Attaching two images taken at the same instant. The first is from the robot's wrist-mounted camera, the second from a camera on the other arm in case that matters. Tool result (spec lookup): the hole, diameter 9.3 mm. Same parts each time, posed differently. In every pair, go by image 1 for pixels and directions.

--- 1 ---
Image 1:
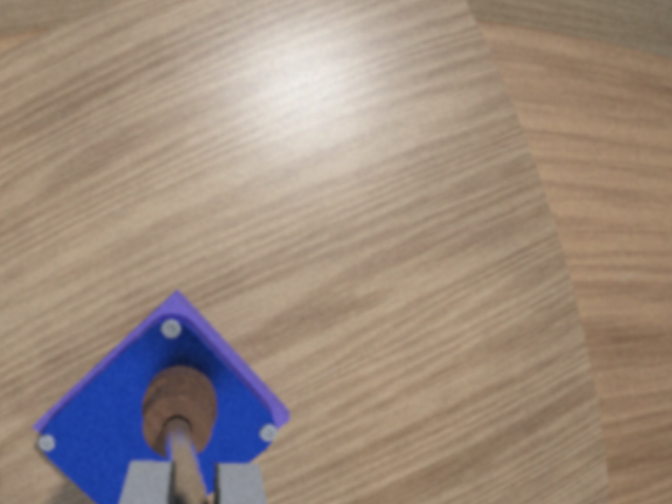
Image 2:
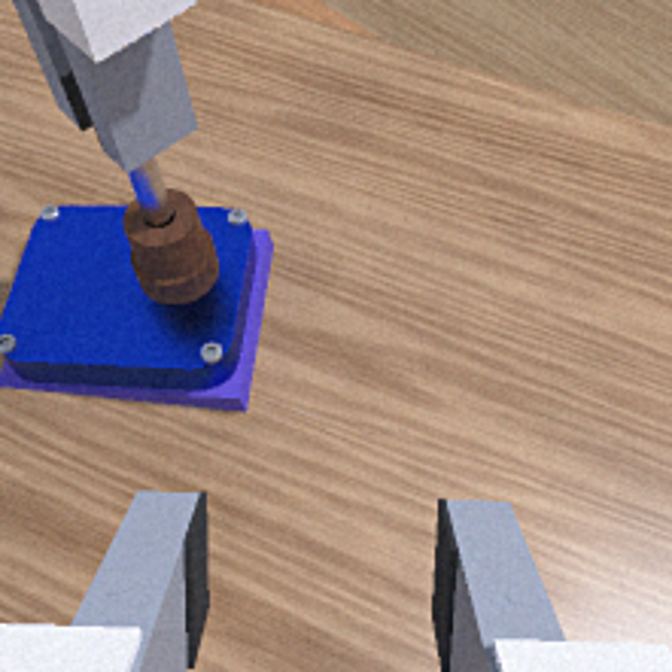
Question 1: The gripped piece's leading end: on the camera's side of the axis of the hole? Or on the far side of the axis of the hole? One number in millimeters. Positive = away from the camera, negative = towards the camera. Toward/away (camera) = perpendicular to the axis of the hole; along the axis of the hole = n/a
0
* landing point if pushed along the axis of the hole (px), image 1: [176, 428]

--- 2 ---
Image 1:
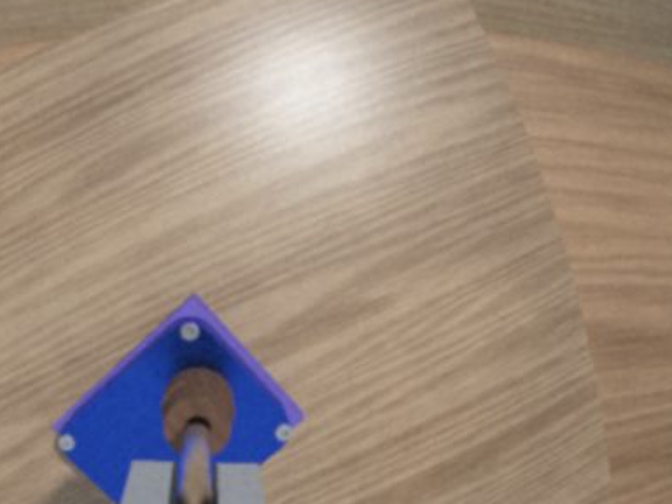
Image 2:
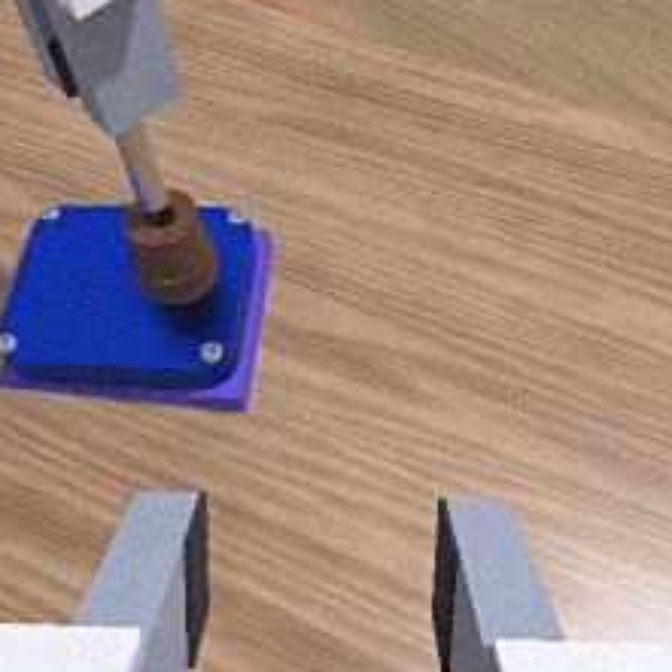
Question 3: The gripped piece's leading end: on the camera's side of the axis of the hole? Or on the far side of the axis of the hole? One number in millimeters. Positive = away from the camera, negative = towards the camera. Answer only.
0
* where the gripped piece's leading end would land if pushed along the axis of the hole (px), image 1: [197, 429]

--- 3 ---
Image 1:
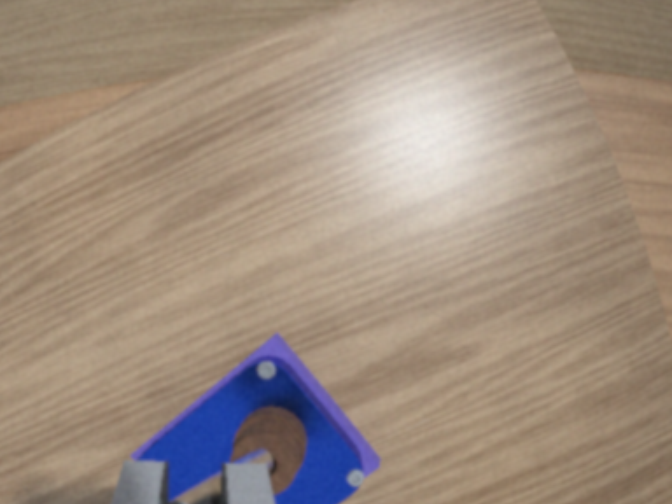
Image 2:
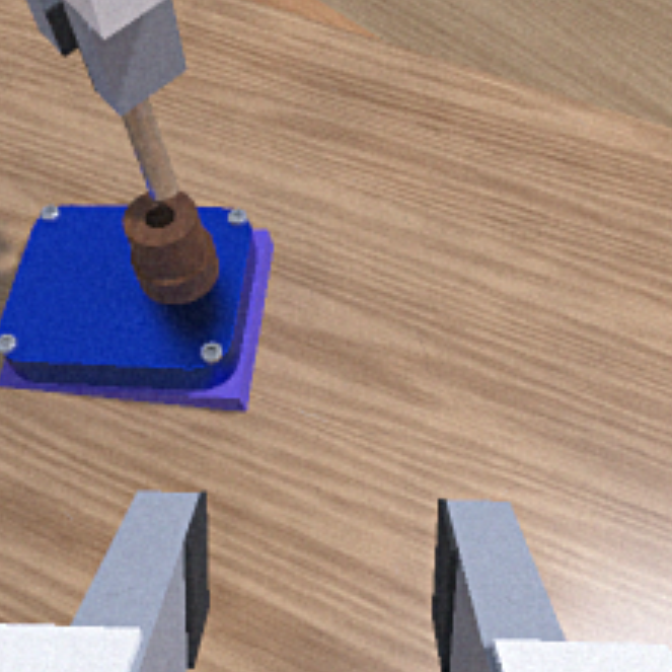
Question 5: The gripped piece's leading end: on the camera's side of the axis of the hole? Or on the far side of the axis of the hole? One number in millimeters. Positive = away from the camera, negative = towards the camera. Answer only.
-4
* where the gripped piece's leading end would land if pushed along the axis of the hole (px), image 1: [263, 454]

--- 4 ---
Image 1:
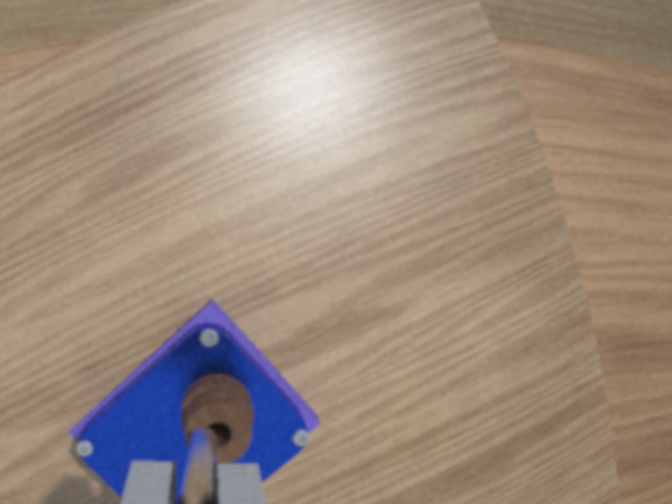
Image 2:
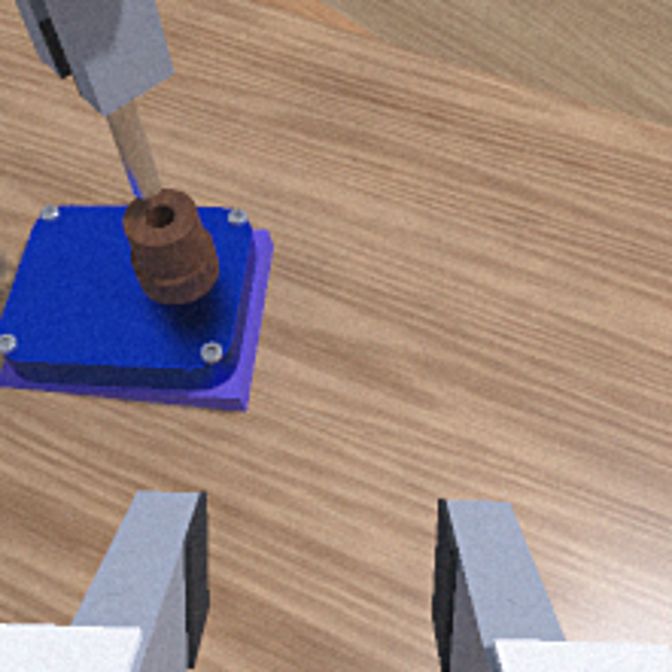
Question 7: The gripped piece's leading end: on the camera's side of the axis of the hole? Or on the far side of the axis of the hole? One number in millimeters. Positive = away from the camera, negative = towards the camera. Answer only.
-1
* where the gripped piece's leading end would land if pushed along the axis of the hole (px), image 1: [204, 431]

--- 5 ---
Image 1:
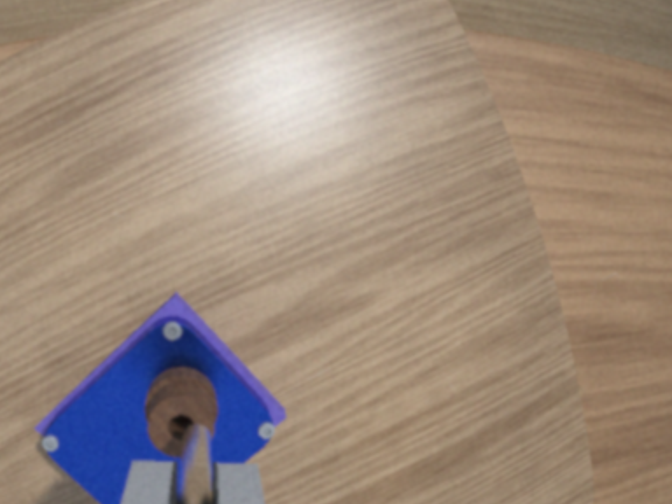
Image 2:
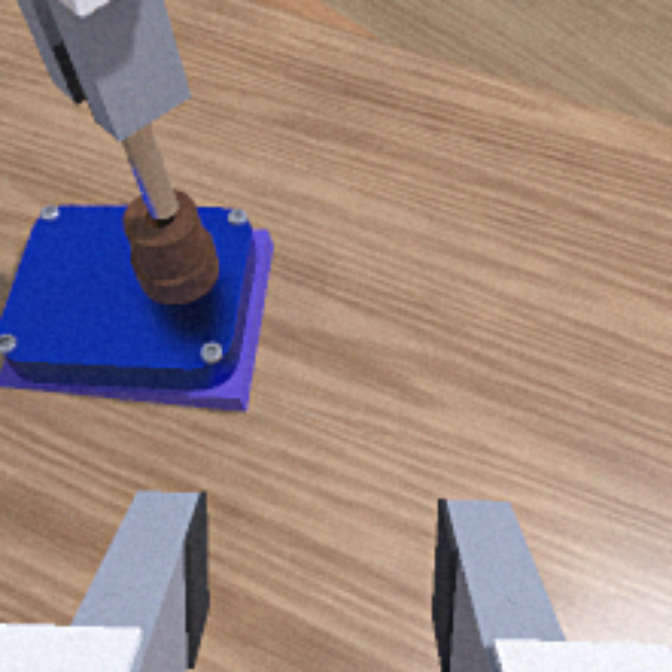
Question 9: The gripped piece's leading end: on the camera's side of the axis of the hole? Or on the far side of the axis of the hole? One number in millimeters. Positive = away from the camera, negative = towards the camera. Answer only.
0
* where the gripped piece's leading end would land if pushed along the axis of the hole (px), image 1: [196, 428]
